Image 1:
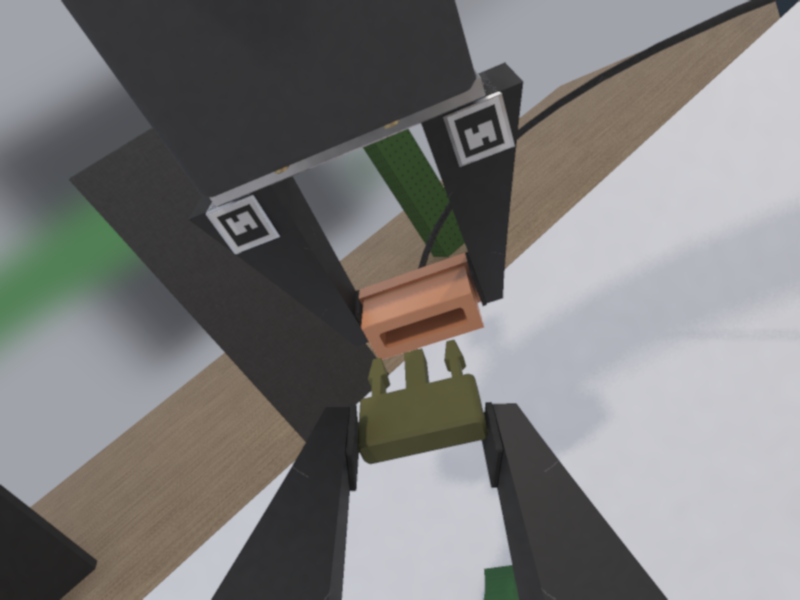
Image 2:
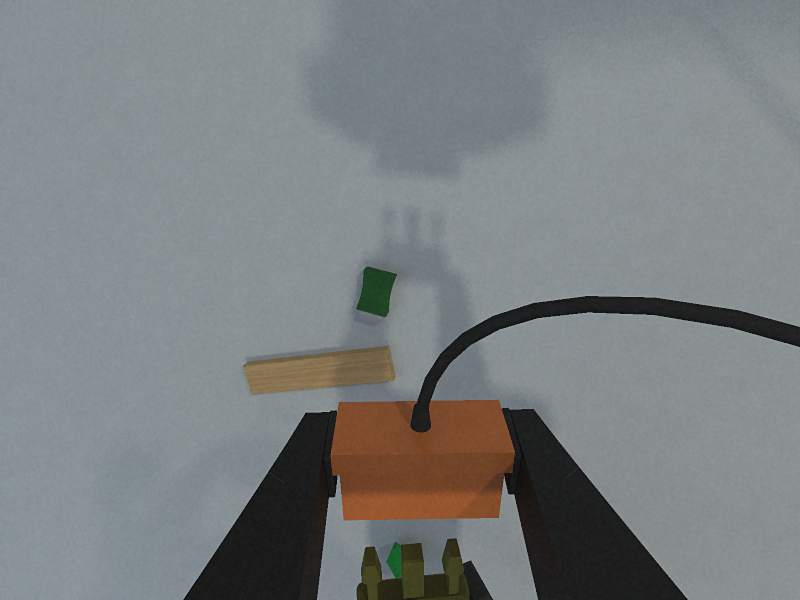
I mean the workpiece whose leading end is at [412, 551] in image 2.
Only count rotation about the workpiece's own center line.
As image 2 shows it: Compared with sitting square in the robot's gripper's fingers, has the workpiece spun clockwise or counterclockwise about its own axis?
Clockwise

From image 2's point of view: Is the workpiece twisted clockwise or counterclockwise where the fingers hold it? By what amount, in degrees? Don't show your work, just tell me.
16.0° clockwise

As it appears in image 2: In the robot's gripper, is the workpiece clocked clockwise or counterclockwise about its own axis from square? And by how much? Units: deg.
16.0° clockwise
